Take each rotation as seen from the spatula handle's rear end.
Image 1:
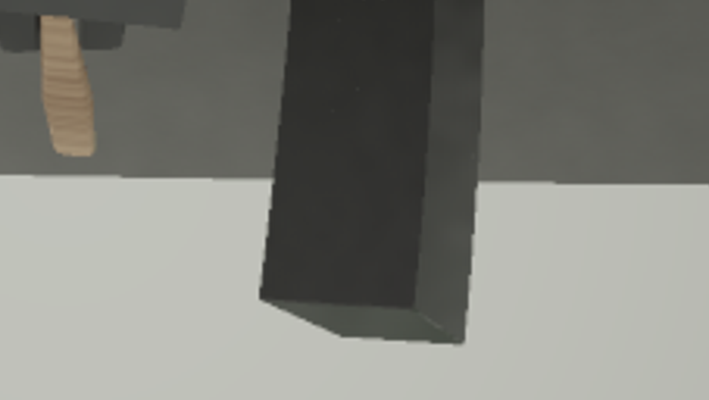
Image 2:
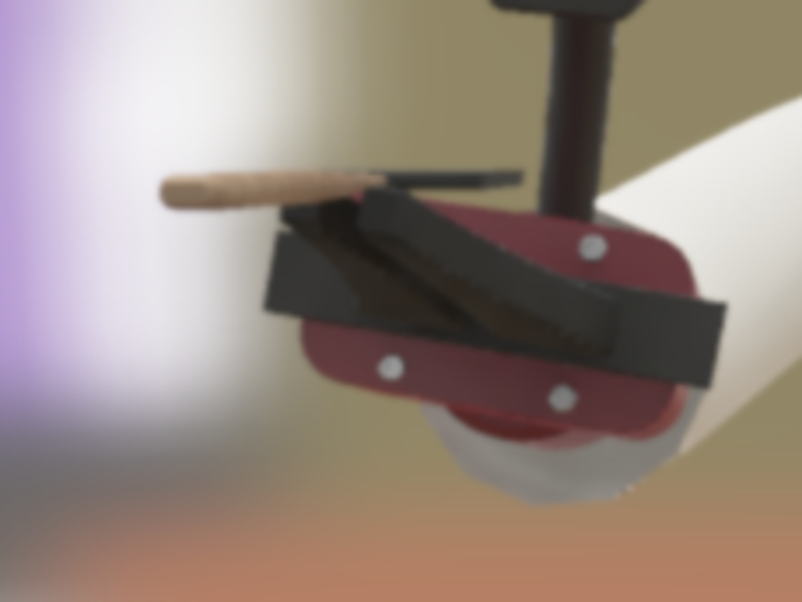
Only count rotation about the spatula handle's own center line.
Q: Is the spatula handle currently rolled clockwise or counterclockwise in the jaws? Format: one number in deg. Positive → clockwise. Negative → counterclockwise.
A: 8
